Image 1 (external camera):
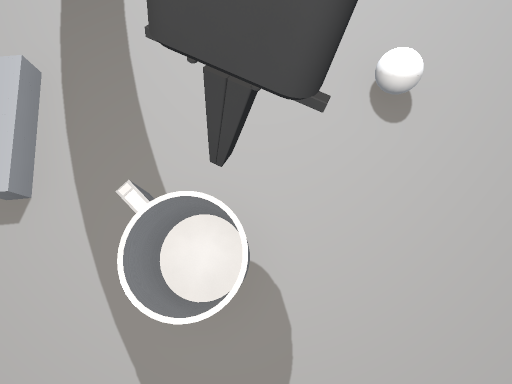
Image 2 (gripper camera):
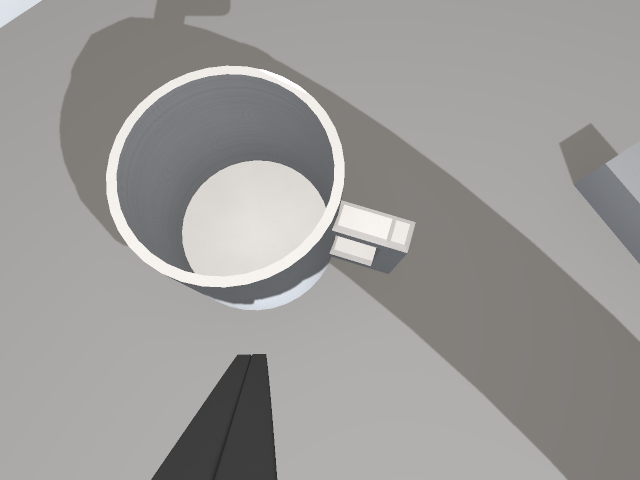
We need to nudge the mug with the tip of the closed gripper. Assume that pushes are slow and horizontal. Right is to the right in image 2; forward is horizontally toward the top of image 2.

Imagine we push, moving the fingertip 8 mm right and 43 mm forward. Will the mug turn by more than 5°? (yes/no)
yes

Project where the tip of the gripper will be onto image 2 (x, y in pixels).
(281, 243)

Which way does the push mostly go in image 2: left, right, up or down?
up

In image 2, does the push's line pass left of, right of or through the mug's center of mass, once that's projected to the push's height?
Right of it

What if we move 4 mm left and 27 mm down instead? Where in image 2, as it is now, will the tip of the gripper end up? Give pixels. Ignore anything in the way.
(253, 372)

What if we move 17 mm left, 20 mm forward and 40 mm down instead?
(228, 321)

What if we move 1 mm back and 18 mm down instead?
(260, 376)

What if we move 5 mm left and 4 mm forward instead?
(236, 361)
